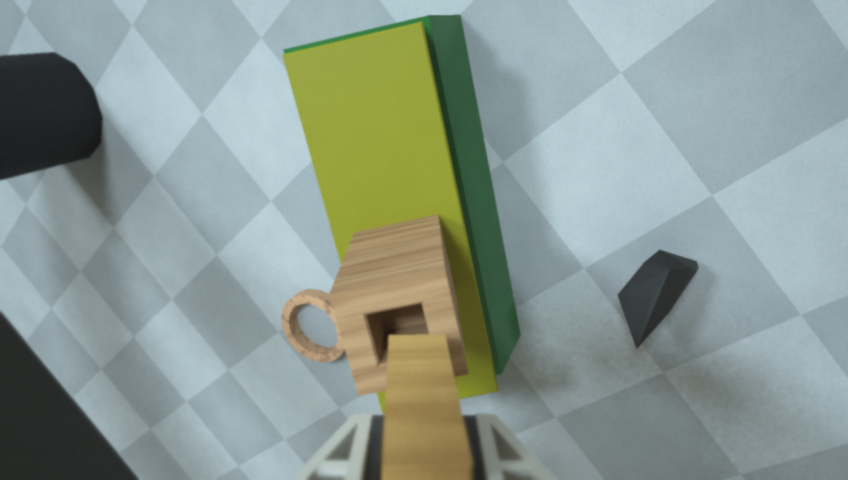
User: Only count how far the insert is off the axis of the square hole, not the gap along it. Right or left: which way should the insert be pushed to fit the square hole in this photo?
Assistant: It should be pushed to the left.

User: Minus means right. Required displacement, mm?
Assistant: 4.1 mm

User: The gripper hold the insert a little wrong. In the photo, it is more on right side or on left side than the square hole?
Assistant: Right side

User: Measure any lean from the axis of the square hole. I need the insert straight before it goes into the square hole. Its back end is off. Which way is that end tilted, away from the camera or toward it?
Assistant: Toward the camera.

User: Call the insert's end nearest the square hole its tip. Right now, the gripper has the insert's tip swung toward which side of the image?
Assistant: Left

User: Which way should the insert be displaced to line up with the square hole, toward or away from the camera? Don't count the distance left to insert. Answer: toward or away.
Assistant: toward

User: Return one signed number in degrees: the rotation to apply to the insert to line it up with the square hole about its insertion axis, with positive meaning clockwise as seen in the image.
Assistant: -12

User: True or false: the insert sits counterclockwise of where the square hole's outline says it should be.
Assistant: False.
